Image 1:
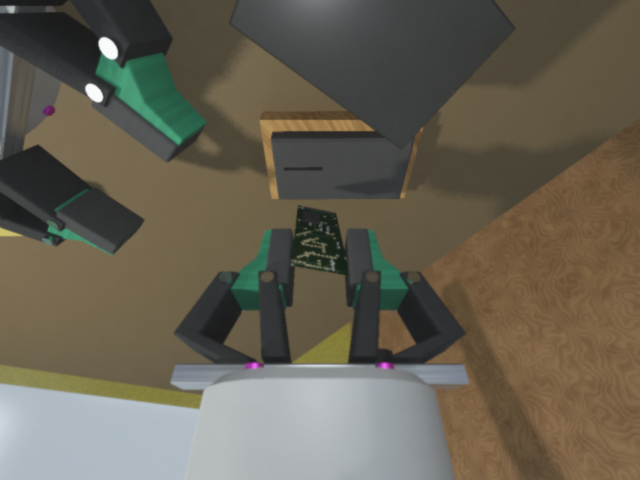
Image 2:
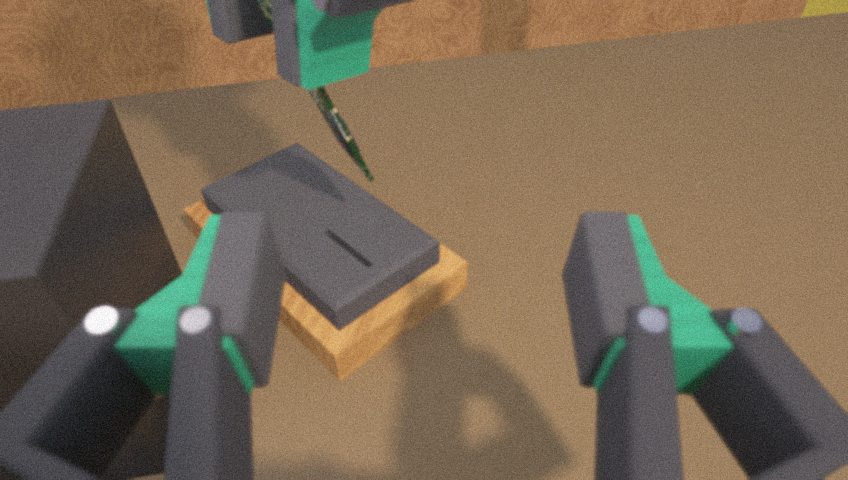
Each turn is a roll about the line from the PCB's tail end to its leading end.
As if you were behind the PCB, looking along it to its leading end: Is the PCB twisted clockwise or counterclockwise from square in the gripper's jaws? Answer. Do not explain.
clockwise

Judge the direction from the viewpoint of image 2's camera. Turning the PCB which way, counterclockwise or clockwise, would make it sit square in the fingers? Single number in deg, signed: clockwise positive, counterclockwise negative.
-13

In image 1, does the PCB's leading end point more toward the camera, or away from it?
away

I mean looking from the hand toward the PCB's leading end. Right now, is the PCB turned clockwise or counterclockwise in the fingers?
clockwise

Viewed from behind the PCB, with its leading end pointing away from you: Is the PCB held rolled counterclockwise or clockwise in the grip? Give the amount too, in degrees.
13 deg clockwise
